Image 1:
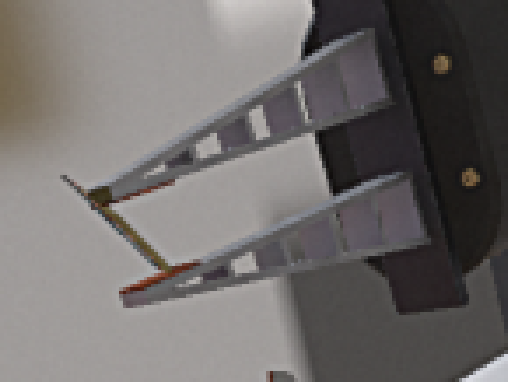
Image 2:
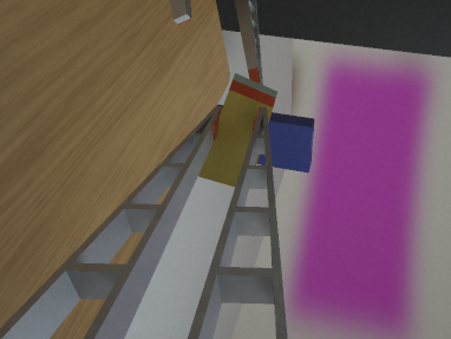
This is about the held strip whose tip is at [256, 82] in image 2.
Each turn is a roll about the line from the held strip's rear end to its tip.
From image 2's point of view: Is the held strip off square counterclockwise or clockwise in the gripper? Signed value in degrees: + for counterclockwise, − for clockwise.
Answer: -29

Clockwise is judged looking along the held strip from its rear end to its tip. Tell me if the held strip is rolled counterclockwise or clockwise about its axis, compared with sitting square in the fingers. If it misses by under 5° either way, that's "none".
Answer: clockwise

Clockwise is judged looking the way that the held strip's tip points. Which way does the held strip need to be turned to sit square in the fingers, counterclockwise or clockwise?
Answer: counterclockwise

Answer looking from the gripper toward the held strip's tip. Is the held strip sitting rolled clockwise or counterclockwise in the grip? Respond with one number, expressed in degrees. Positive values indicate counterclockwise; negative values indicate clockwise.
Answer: -29
